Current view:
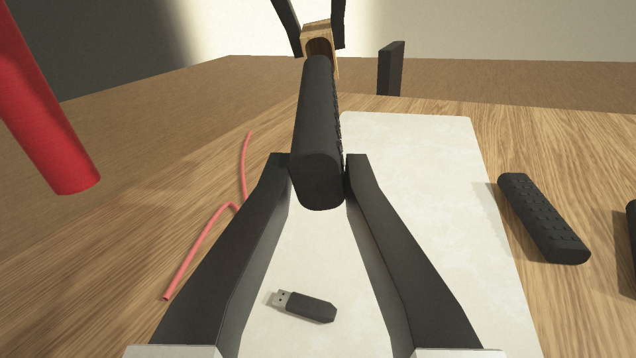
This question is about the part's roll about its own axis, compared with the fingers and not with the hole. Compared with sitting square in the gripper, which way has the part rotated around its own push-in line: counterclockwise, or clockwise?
It has rotated counterclockwise, by 12 degrees.

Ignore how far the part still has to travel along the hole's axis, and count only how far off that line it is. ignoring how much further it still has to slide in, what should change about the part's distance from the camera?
make it closer

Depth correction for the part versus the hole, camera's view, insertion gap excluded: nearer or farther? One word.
nearer

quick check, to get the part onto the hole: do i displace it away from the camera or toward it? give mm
toward the camera, 4.5 mm
